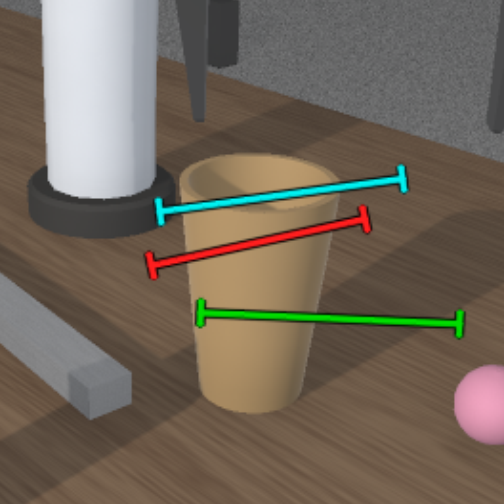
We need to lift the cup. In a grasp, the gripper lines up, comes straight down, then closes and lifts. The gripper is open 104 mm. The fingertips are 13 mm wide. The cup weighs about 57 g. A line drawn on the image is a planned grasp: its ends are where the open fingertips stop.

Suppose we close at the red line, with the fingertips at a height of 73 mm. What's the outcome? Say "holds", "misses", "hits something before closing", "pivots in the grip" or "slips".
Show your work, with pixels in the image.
Open fingertips: [151, 265] and [364, 219]
Way in: clear.
The fingers overlap it by 25 mm from their tips.
Width at the pads: 64 mm
Once gripped, the pads press on it head-on.
Weight: about 57 g
Center of mass: [254, 290], 5 mm horizontally from the middle of where it's gripped
The pads can hold that.
Answer: holds
